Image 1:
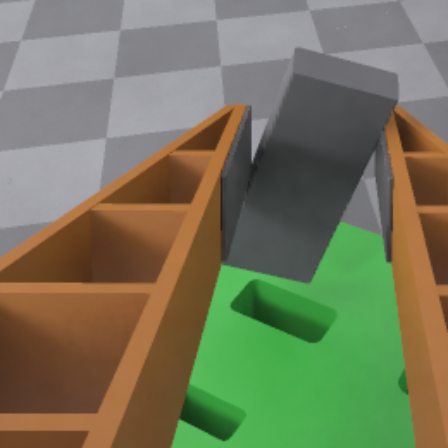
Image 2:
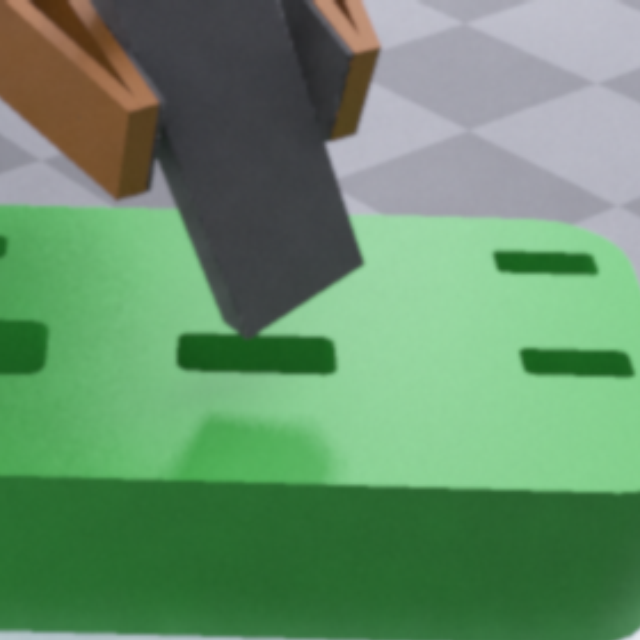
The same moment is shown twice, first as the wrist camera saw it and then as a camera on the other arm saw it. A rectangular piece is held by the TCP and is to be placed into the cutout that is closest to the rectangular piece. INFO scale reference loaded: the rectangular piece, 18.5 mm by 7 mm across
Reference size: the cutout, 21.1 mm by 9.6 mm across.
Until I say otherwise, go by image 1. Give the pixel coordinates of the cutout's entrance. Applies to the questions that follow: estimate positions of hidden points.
(283, 309)
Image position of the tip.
(267, 259)
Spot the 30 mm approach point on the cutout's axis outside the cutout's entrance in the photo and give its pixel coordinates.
(274, 188)
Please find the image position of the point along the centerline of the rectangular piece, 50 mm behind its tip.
(345, 74)
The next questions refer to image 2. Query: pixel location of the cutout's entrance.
(256, 353)
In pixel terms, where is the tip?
(293, 292)
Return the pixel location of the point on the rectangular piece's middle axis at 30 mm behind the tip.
(216, 83)
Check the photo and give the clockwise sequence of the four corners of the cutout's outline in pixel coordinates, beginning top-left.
(176, 331), (334, 336), (338, 375), (176, 371)
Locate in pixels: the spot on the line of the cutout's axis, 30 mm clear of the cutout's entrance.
(272, 140)
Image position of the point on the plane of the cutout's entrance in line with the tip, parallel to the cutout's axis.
(287, 360)
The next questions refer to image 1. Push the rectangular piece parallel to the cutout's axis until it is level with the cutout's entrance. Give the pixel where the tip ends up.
(270, 298)
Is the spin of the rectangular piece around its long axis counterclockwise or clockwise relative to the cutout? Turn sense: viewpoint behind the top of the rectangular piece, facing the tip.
Counterclockwise
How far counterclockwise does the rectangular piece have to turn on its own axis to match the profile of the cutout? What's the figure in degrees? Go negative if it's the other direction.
-29
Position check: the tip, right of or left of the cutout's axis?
Left
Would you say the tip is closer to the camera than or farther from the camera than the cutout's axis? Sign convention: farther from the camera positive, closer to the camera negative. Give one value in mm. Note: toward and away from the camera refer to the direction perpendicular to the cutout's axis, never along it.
+4
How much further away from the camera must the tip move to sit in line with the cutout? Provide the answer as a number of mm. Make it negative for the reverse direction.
-4
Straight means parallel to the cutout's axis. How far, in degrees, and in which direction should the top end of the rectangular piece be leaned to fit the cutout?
18° to the left
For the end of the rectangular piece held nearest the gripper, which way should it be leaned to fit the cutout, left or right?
left
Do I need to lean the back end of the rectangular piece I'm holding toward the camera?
No.
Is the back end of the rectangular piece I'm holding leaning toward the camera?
Yes.
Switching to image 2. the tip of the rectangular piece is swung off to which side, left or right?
right
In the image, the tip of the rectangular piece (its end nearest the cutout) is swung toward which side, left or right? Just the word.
right
